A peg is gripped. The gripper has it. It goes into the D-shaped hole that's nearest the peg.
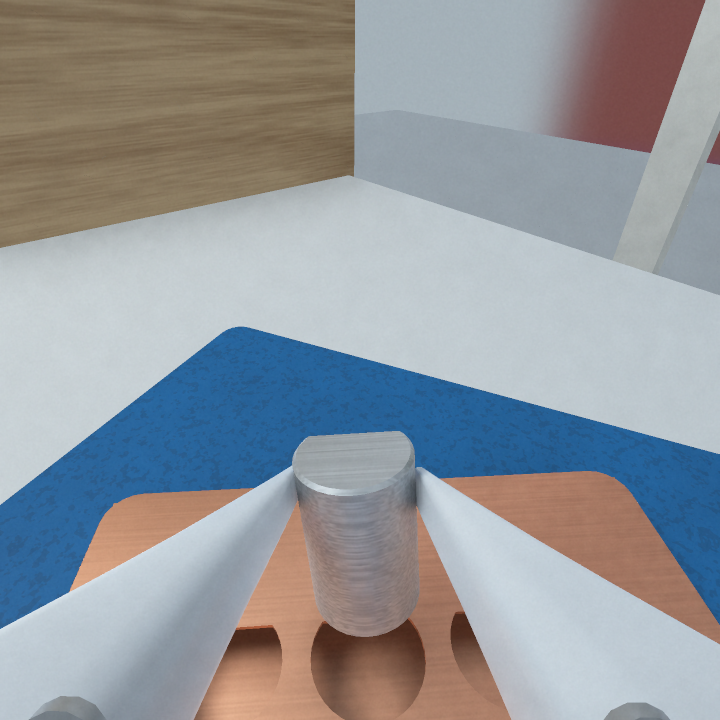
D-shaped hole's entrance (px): (368, 655)
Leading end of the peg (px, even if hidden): (367, 588)
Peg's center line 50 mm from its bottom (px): (355, 476)
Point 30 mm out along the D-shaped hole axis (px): (370, 615)
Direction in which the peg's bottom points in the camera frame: [0.08, 0.91, 0.41]
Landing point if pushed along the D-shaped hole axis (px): (365, 620)
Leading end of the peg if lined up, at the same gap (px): (369, 624)
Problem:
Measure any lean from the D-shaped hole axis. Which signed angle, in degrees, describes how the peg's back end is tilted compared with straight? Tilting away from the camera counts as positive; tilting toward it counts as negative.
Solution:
+11°
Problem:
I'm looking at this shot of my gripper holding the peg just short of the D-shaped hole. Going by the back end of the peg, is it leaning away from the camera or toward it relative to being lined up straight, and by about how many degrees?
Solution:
Away from the camera, 11°
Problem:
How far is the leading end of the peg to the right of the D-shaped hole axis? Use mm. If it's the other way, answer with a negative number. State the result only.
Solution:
-1.5
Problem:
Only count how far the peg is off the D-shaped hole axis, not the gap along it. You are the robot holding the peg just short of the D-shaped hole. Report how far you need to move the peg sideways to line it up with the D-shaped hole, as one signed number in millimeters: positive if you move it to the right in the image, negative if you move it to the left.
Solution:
+1.5 mm
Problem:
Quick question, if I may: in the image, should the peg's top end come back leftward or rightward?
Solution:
It should come back 6° rightward.
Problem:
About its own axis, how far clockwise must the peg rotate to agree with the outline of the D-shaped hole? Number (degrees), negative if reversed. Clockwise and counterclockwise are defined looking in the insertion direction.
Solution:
-5
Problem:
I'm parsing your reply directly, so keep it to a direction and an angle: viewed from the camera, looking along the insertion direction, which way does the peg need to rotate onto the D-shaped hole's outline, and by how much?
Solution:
counterclockwise 5°
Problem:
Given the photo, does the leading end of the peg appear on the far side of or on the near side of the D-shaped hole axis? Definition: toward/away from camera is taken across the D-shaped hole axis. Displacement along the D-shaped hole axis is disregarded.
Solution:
Far side
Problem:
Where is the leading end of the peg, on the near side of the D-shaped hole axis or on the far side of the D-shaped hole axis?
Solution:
Far side
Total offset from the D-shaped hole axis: 12.1 mm
